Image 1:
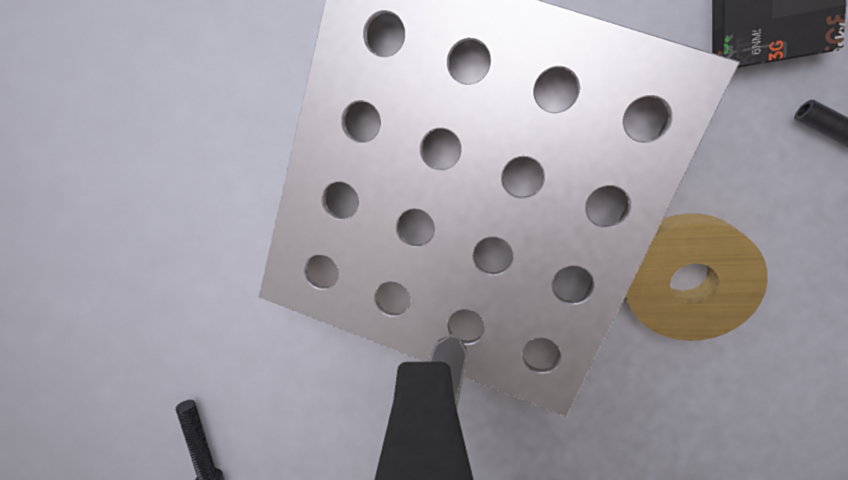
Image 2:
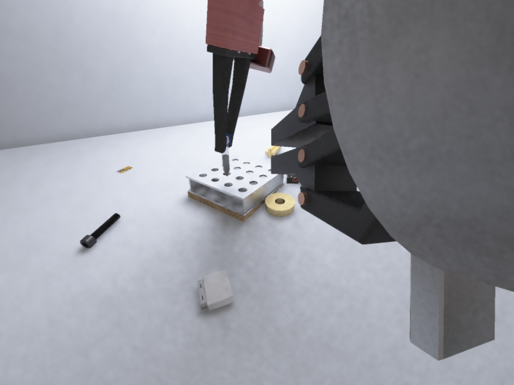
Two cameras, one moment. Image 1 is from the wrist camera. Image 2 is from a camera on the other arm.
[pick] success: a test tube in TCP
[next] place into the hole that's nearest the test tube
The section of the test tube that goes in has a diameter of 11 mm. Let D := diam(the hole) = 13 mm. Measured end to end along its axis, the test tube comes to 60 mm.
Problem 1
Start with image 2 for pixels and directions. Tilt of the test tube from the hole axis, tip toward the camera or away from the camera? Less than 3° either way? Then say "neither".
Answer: neither
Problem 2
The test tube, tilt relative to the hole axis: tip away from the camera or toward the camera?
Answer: away
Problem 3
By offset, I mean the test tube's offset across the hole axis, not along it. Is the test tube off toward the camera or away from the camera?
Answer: away from the camera
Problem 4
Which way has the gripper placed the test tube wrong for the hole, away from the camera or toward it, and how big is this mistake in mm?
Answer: Away from the camera, 3.1 mm.
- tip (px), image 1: [454, 337]
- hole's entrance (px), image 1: [465, 327]
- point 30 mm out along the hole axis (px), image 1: [454, 370]
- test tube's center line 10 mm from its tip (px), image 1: [449, 353]
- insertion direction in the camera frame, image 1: [0.19, -0.25, 0.95]
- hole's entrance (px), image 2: [228, 184]
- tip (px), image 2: [227, 175]
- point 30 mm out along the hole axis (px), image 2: [227, 166]
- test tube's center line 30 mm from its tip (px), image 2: [225, 157]
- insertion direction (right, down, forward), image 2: [-0.01, 0.86, 0.51]
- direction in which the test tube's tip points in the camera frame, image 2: [0.00, 0.84, 0.54]
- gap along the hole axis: 13.4 mm
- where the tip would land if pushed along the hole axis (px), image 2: [227, 183]
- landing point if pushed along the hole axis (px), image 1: [458, 320]
